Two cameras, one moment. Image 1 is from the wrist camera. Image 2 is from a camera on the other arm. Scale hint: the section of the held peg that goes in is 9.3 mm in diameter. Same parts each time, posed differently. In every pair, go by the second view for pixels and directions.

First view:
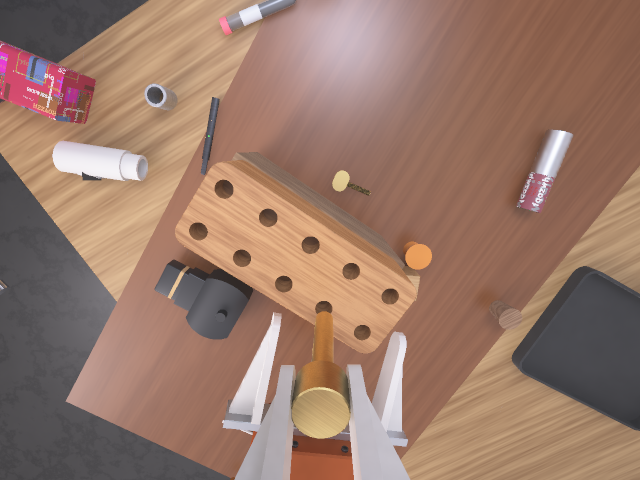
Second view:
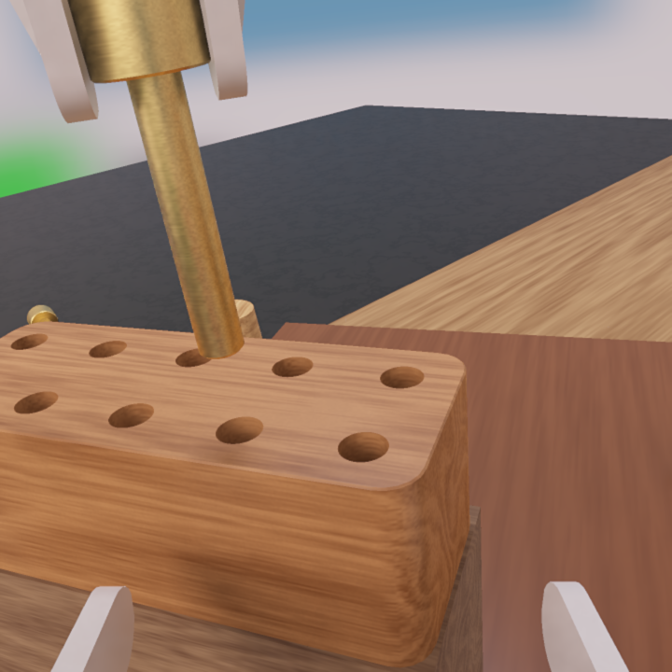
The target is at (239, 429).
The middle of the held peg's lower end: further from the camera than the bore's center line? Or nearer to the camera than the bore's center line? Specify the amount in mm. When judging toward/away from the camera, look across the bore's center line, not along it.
2.7 mm further
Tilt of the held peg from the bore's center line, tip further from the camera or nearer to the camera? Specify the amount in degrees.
0.0°
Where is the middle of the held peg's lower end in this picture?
(222, 349)

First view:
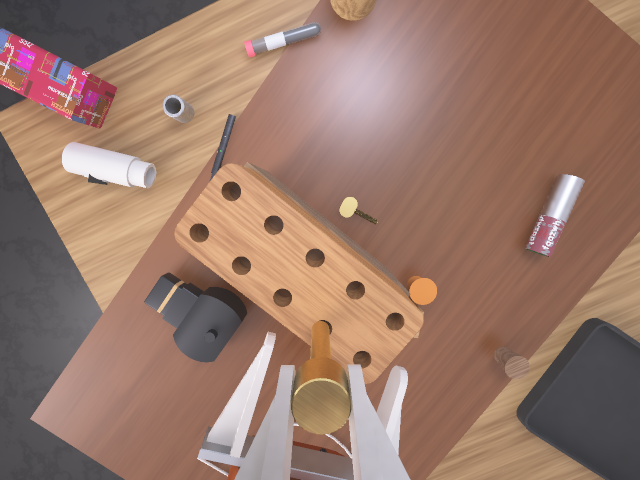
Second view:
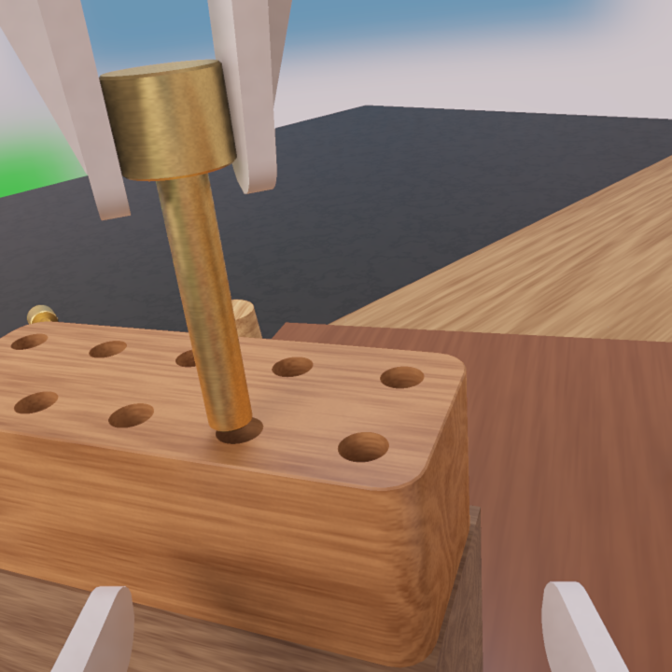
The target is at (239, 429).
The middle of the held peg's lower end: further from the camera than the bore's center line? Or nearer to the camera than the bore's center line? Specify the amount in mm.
0.7 mm further
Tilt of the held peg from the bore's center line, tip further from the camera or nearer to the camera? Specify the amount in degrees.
0.0°
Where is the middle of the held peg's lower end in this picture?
(231, 421)

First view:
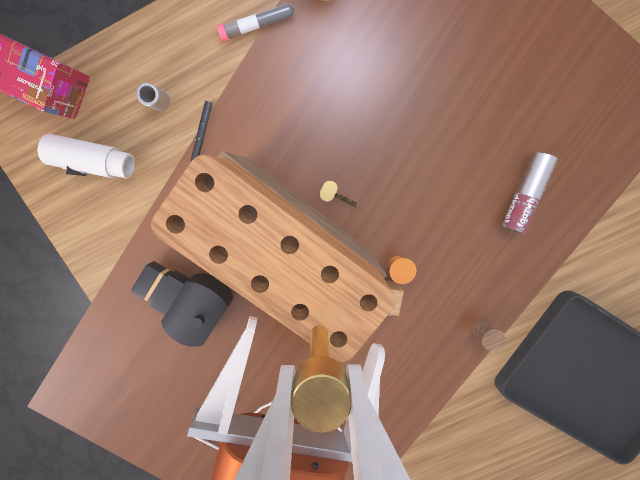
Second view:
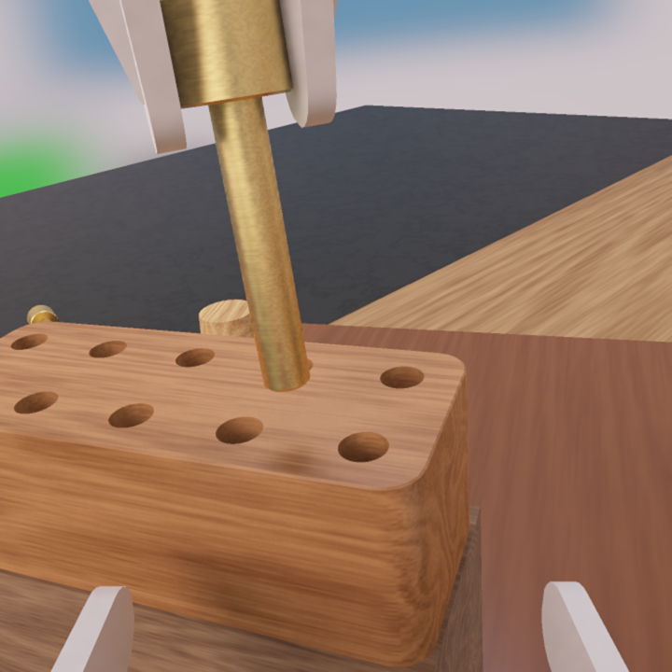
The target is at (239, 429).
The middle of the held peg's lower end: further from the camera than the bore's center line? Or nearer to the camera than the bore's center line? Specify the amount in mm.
5.7 mm nearer
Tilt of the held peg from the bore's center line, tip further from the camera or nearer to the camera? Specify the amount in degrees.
5.9° nearer
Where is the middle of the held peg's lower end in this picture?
(287, 383)

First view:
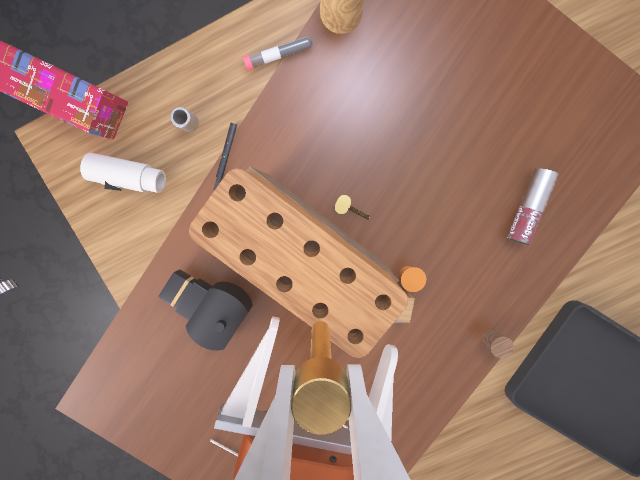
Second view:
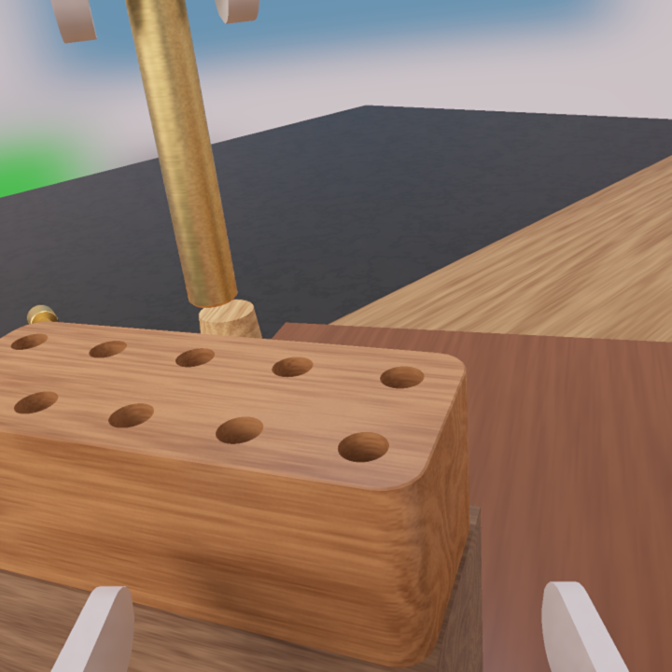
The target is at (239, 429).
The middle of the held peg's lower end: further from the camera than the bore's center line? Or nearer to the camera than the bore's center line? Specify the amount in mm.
0.0 mm
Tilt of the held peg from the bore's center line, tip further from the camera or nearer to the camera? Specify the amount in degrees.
0.0°
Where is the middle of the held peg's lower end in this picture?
(213, 299)

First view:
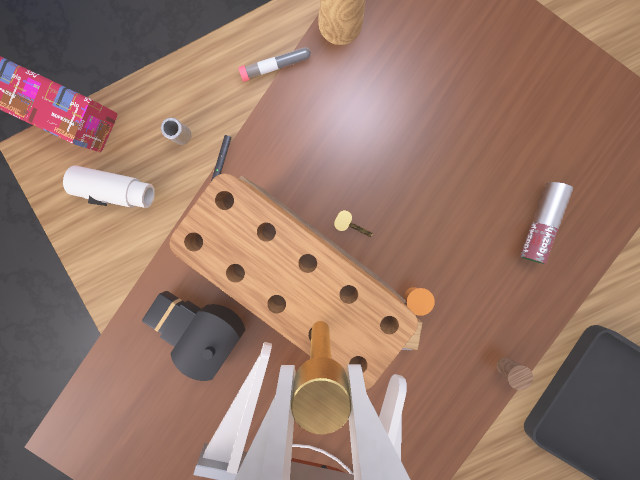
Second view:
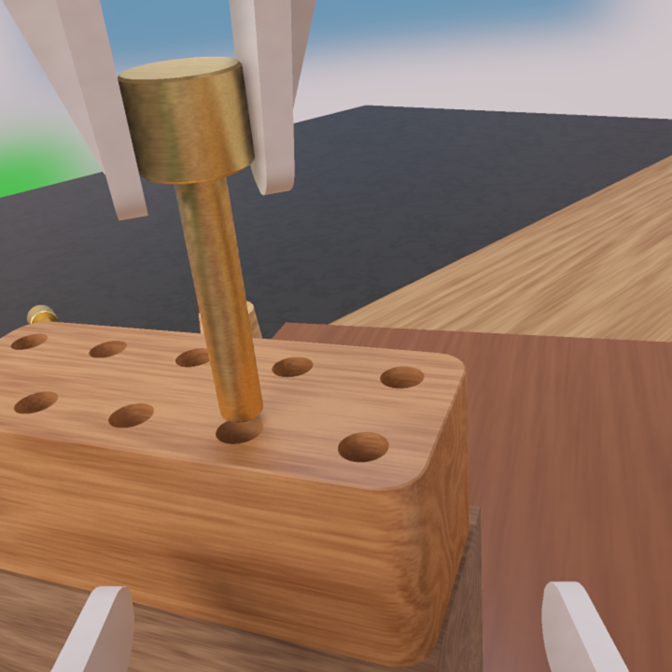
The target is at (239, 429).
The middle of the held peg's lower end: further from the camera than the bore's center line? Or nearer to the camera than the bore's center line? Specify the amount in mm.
3.9 mm further
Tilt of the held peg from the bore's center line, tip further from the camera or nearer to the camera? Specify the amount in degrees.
4.3° further
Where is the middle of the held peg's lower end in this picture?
(242, 411)

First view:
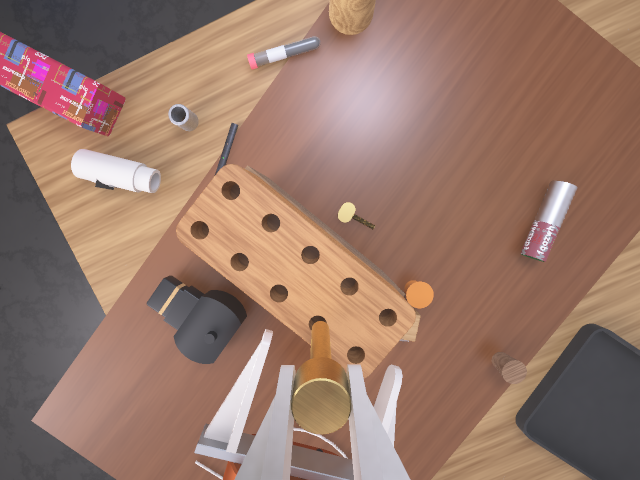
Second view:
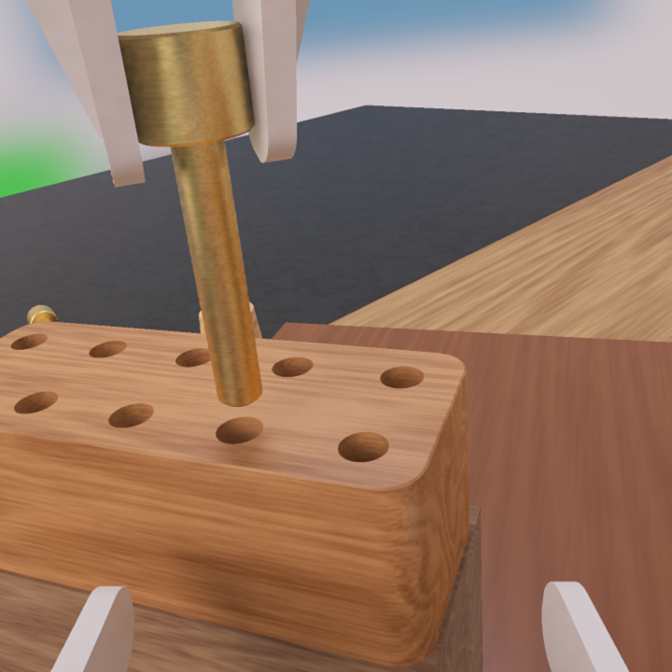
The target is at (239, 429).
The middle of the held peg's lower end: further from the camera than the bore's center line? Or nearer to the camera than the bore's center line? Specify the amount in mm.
0.3 mm further
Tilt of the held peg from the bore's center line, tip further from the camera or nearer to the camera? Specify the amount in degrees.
2.2° further
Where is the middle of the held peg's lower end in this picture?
(240, 396)
